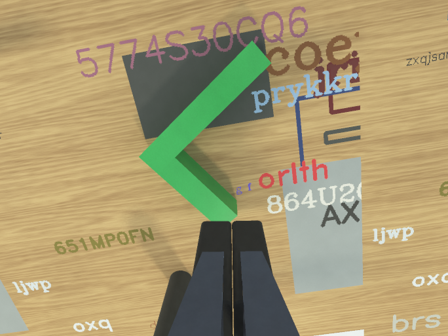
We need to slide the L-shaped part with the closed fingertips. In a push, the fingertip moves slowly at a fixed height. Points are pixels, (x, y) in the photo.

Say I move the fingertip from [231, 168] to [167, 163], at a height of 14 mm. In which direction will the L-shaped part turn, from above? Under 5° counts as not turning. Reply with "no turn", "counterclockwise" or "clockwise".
clockwise
